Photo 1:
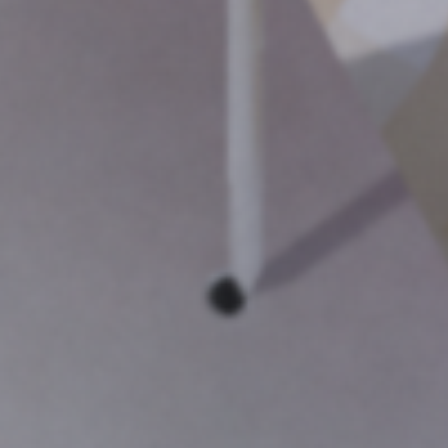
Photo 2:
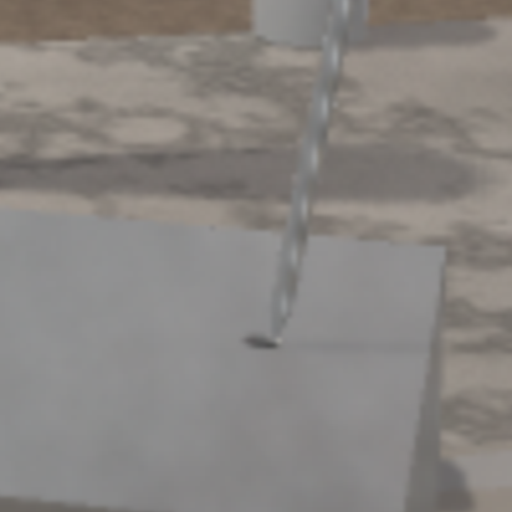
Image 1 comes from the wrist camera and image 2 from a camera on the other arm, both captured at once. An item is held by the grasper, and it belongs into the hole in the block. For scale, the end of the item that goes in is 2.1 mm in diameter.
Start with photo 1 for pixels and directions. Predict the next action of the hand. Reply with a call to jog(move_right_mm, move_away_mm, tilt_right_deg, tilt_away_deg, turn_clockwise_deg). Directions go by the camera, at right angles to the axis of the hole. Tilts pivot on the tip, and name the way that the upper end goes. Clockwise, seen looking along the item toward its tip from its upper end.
jog(-1.2, 0.1, 2, -22, 0)
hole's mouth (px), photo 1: (228, 293)
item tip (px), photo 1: (245, 294)
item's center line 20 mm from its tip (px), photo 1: (245, 80)
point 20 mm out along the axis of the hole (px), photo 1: (234, 185)
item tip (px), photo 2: (273, 342)
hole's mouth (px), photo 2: (263, 341)
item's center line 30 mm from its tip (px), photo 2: (341, 11)
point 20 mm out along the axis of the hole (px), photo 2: (269, 123)
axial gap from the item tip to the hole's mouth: 0 mm
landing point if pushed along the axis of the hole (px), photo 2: (273, 344)
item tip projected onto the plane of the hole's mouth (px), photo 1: (245, 295)

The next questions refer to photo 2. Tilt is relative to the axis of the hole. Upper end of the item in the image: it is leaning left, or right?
right

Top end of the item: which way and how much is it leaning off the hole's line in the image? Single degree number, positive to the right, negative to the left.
10.0°
